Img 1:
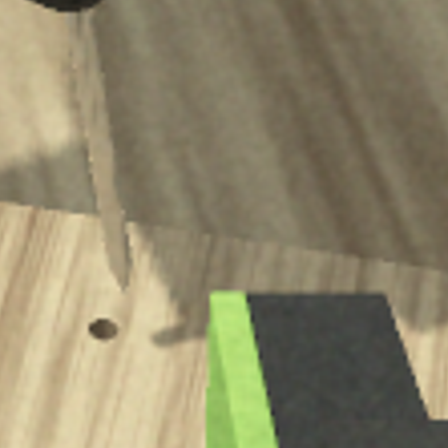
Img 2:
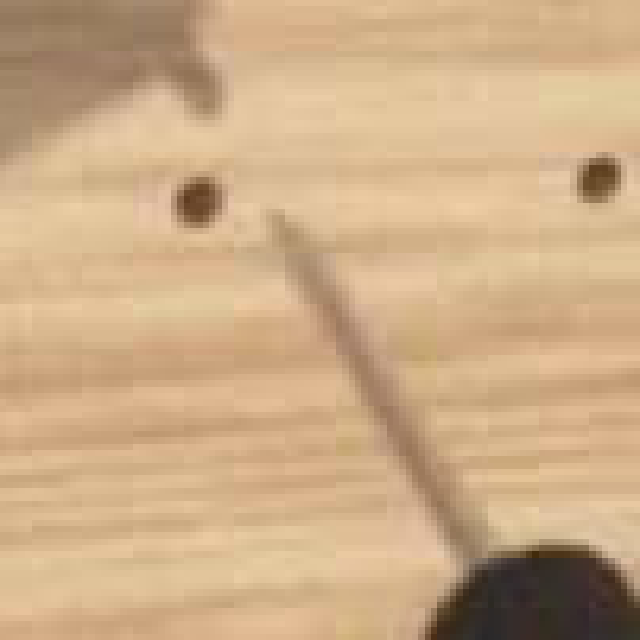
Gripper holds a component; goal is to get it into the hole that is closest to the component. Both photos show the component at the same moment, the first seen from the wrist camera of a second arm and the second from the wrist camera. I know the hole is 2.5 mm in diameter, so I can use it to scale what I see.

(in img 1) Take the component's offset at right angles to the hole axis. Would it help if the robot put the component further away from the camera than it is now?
Yes
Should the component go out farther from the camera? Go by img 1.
Yes
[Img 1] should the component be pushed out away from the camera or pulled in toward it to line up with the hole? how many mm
pushed out away from the camera, 1.5 mm
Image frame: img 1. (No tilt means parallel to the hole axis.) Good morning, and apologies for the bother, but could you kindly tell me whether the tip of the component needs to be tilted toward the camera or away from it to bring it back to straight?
Away
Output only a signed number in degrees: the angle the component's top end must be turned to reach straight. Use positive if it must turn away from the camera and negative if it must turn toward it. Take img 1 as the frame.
-3
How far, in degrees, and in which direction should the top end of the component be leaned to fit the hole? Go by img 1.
10° to the right
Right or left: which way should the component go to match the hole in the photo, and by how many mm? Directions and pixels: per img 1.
Left, 1.6 mm
